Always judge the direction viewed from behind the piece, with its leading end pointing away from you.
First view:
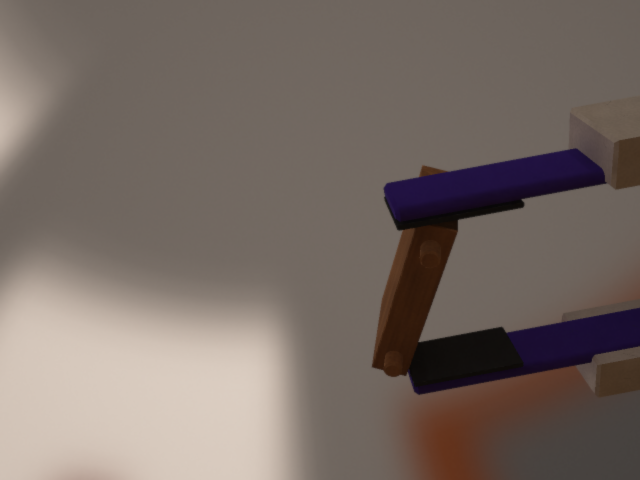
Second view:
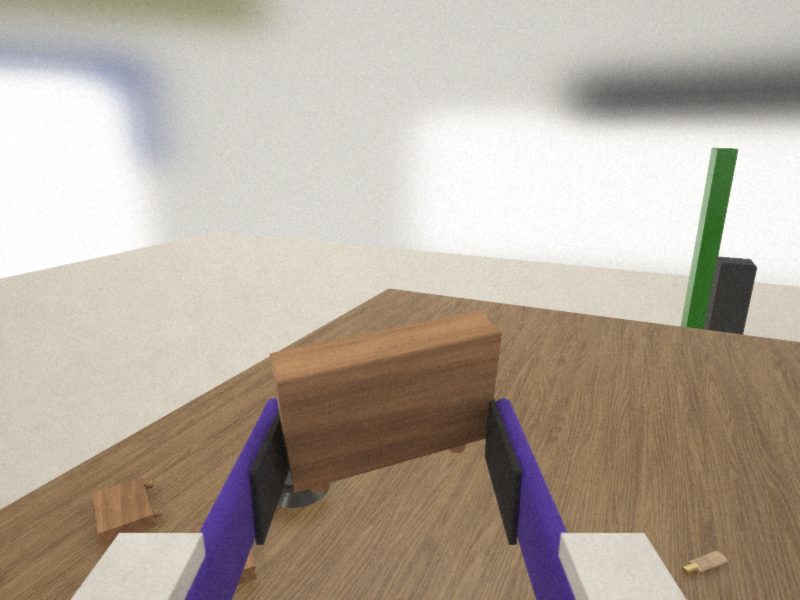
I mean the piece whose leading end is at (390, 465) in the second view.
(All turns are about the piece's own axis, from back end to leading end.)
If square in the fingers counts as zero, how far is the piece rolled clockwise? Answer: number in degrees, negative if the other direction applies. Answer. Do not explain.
-20
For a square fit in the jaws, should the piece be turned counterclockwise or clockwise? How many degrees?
Clockwise, 20°
